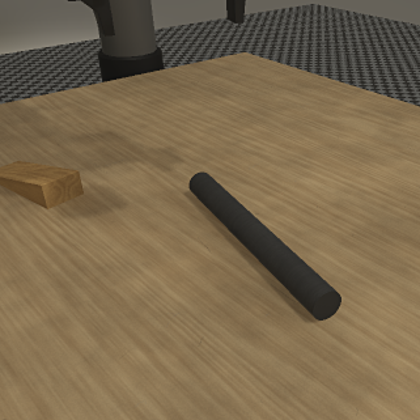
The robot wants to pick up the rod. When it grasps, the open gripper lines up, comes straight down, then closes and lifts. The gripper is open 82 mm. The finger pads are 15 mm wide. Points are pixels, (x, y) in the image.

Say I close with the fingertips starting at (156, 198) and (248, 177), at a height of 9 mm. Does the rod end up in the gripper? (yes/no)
yes
